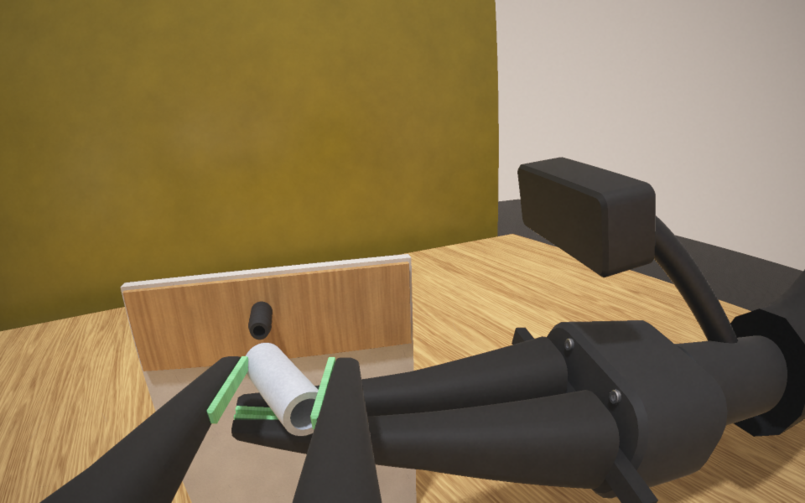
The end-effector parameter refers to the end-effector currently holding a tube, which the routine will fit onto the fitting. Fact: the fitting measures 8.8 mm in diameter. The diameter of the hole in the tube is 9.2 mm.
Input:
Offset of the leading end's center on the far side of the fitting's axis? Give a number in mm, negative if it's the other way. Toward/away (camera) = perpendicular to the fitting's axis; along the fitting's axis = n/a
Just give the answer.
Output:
-1.2

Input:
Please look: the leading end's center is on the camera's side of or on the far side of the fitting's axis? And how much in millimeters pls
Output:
1.2 mm to the camera's side

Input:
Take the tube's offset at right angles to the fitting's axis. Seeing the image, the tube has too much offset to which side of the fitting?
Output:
The right

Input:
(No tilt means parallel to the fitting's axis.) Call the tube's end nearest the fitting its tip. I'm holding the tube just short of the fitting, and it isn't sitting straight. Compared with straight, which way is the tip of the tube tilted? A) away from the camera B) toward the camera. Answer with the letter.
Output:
A

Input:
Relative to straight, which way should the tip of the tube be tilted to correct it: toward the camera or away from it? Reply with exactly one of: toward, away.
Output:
toward
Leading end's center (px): x=263, y=361
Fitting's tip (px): x=259, y=331
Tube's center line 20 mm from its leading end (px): x=288, y=392
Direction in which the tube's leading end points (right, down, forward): [-0.59, -0.24, 0.77]
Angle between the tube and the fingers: 37°
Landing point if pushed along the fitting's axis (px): x=266, y=329
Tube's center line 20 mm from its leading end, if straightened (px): x=260, y=397
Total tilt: 22°
